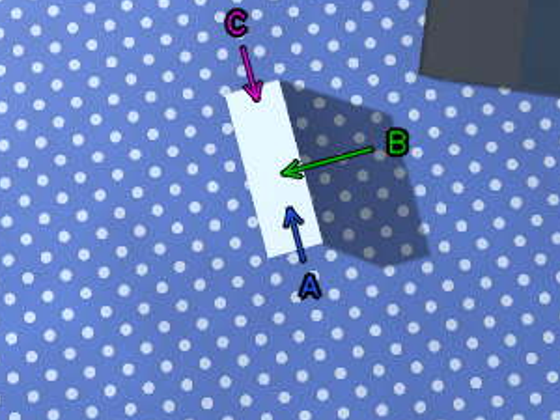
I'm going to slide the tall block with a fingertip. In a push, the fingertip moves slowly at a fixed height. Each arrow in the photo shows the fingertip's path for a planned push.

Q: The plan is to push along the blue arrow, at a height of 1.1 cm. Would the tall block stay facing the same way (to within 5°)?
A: Yes.
